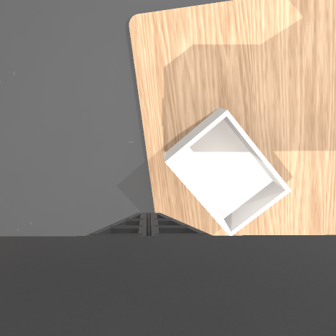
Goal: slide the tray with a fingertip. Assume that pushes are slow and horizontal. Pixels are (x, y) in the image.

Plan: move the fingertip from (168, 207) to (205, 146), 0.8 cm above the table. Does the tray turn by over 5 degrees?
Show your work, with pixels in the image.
In the image, it goes mostly up.
The center of mass is at (223, 170).
The push's line passes left of the center of mass.
Pushing up, left of the center of mass, turns it clockwise.
Answer: Yes
